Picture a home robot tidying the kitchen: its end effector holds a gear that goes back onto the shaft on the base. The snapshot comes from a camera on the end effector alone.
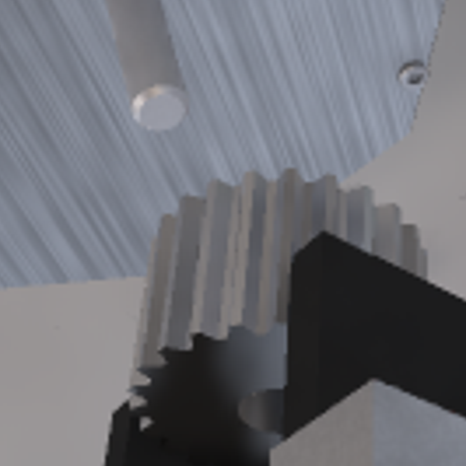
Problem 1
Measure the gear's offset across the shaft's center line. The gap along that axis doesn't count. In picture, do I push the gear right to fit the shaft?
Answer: No
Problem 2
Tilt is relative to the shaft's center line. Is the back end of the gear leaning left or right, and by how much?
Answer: Left, 16°
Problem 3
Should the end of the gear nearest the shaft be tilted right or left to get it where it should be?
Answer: left
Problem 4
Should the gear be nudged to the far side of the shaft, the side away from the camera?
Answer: No
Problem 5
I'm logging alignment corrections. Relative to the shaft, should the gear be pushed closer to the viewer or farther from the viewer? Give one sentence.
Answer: It should be pushed closer to the viewer.
